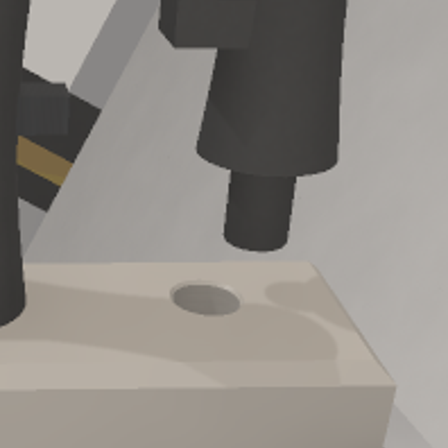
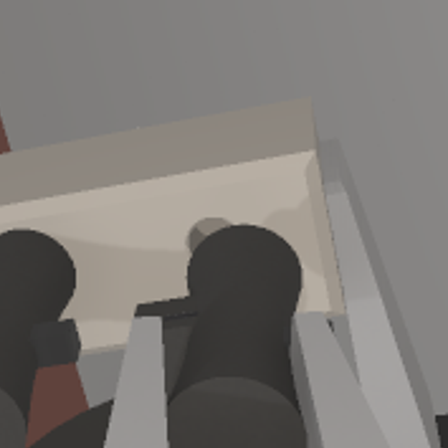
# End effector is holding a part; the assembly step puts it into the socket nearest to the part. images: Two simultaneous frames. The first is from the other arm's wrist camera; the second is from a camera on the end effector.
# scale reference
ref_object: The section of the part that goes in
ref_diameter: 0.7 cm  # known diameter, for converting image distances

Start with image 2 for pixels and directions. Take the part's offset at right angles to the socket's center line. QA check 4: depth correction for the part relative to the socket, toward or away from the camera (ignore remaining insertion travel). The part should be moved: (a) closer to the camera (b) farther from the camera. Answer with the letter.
b

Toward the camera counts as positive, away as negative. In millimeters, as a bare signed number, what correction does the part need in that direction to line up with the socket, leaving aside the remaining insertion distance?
-3

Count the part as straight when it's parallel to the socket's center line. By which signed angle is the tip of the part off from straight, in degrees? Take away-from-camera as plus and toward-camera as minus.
+3°

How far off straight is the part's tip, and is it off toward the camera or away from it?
3°, away from the camera

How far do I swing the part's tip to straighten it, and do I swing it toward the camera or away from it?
3°, toward the camera

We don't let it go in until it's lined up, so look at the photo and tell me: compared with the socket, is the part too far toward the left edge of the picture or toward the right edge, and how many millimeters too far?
Toward the right edge, 5 mm

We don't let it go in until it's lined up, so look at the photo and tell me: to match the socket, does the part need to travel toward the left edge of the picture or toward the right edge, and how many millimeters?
Toward the left edge, 5 mm
